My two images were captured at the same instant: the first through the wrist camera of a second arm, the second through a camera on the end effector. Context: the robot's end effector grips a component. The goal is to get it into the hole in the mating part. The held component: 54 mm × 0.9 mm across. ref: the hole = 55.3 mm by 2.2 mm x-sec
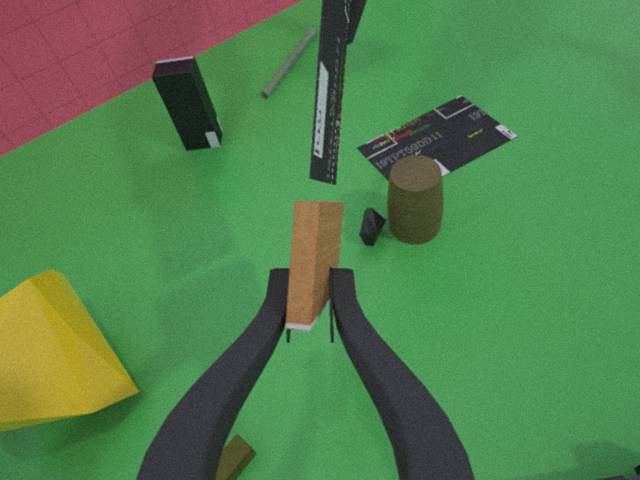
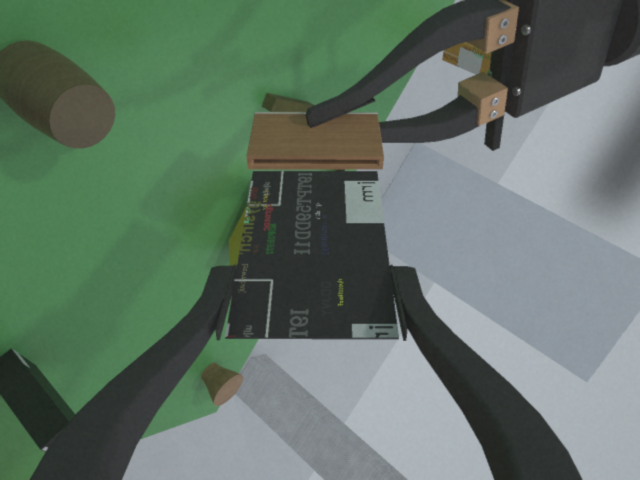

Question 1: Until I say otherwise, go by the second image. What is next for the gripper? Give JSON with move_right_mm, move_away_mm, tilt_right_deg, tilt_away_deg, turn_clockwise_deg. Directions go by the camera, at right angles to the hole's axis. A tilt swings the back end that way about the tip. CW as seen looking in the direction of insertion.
{"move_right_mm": 0.0, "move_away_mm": 0.0, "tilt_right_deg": 0, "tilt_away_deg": 0, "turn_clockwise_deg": 0}
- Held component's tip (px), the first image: [324, 182]
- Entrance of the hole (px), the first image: [323, 201]
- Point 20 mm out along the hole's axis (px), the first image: [327, 142]
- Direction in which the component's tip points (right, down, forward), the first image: [-0.07, 0.99, 0.09]
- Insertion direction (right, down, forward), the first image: [-0.07, 0.99, 0.09]
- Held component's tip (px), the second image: [315, 171]
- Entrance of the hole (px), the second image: [315, 162]
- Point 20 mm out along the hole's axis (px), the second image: [314, 191]
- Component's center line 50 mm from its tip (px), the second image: [313, 254]
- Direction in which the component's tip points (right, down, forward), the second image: [0.00, -0.70, 0.71]
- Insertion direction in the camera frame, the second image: [0.00, -0.70, 0.71]
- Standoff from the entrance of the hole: 7 mm
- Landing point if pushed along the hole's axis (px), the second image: [315, 162]
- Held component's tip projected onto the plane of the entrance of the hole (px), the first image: [323, 201]
